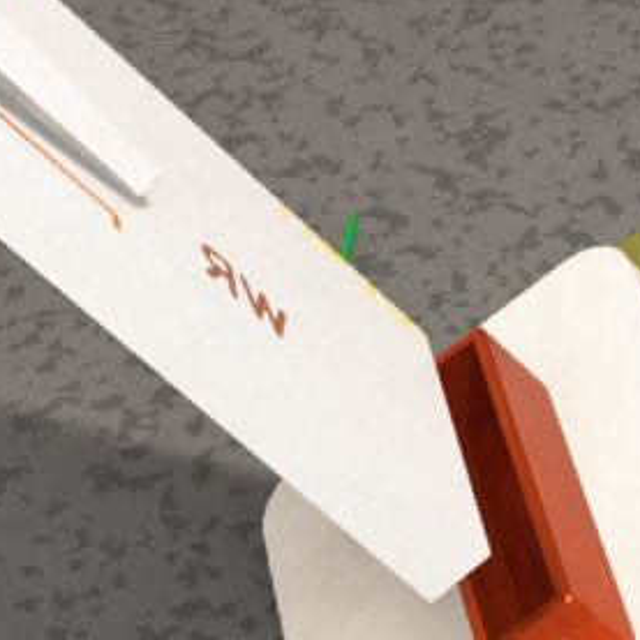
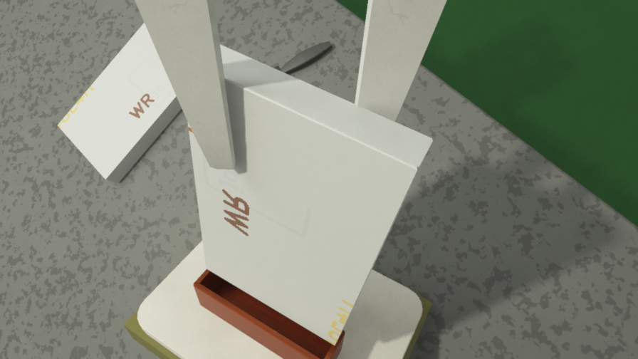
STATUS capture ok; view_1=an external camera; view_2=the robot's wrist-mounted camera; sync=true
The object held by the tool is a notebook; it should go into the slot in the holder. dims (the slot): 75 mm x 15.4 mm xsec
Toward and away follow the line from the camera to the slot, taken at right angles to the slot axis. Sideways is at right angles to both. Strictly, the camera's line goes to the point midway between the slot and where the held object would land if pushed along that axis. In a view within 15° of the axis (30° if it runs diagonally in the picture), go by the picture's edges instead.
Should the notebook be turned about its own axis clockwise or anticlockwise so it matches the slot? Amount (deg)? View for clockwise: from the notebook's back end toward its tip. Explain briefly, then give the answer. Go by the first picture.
Across its tip, its midline runs from (402, 484) to (457, 438)
Matched to the slot, that would run from (401, 483) to (457, 439)
So it's rolled about 2° anticlockwise
So: clockwise, 2 deg

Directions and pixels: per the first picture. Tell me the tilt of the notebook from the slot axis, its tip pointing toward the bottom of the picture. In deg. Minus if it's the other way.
0

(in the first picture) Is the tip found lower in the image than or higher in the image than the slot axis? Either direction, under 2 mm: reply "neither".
lower

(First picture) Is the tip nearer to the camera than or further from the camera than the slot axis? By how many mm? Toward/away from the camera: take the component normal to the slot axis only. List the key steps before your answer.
The first picture: tip at (429, 461), slot at (480, 483)
The second picture: tip at (275, 294), slot at (266, 307)
Let g be the gap along the axis, d the offset away from the first picture's camera, and s the offset downward in the first picture
s ≈ 3.1 mm
In the first picture it looks 9.7 mm out along the axis: 0.8 g + 0.6 d = 9.7
In the second picture it looks 4.9 mm across the axis (right is positive): 0.94 d + 0.35 s = 4.9
Solving: g = 9.1 mm, d = 4.1 mm
So: further, 4.1 mm

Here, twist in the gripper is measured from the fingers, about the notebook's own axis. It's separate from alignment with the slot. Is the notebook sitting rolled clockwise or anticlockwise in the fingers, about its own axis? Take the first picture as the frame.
clockwise

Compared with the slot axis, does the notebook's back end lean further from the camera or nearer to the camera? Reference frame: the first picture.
further

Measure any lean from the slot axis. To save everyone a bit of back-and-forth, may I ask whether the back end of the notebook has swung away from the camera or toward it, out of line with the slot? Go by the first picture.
Away
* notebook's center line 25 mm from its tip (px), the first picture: (340, 383)
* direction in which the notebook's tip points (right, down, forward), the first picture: [0.63, 0.63, 0.45]
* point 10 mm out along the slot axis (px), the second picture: (265, 297)
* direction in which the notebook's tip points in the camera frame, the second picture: [-0.14, 0.66, 0.74]
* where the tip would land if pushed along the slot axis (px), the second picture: (275, 302)
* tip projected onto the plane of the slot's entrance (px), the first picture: (459, 487)

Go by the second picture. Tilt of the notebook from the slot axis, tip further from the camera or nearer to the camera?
further
